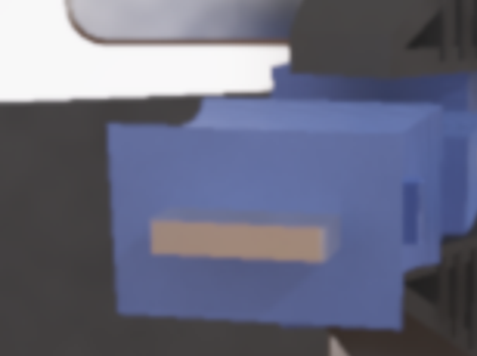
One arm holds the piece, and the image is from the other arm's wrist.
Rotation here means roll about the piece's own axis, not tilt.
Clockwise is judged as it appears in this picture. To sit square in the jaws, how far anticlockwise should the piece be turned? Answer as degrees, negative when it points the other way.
0
